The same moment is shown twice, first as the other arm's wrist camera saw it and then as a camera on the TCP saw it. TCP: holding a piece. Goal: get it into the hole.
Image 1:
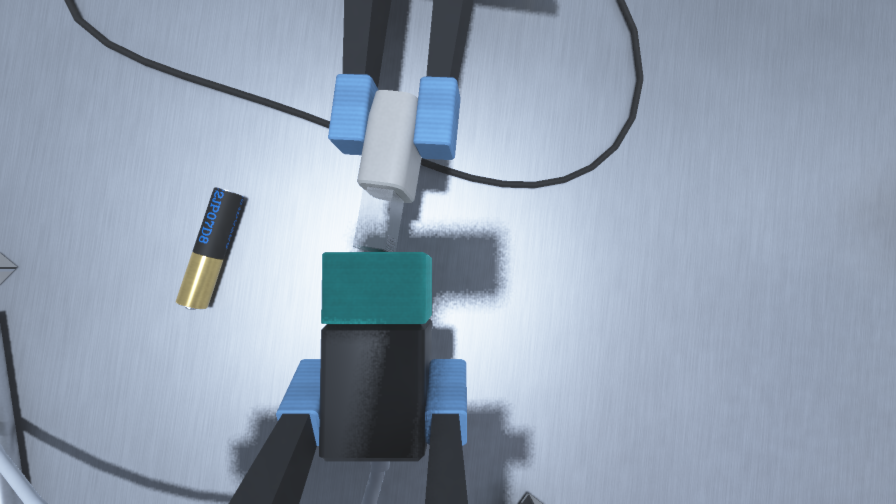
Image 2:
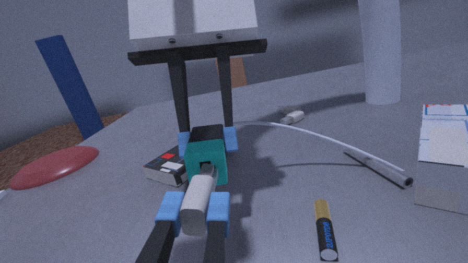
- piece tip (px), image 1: x=376, y=251
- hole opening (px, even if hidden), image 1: x=382, y=254
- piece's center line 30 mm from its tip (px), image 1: x=396, y=138
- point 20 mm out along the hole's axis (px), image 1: x=383, y=175
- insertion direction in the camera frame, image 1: [0.00, 1.00, -0.05]
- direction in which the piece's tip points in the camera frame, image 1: [-0.15, 0.98, -0.11]
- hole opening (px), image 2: x=206, y=170
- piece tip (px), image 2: x=209, y=171
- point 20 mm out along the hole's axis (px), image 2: x=204, y=190
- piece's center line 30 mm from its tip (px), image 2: x=197, y=208
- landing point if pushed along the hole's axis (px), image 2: x=209, y=170
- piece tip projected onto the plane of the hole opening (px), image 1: x=376, y=254
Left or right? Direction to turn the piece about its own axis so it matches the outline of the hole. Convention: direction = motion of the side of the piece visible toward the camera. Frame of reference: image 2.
left
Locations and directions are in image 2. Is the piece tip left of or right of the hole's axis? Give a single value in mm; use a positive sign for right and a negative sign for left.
1.7
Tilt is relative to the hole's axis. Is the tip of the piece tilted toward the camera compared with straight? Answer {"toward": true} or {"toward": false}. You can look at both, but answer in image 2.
{"toward": true}
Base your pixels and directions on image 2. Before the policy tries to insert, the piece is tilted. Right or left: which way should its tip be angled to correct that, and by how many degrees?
Left, 8 degrees
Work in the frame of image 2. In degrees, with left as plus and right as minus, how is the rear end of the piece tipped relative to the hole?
+8°
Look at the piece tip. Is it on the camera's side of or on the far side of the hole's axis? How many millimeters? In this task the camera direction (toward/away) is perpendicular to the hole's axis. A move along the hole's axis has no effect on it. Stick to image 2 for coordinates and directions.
far side, 0.4 mm
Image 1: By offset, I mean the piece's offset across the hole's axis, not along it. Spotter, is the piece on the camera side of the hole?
No
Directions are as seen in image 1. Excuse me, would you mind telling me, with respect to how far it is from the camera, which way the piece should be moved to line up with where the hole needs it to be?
Nearer the camera
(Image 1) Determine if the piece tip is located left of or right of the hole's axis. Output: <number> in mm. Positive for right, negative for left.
-1.4
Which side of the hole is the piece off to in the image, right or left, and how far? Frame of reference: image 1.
Left, 1.4 mm
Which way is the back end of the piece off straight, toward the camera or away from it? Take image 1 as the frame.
Away from the camera, by 2°.
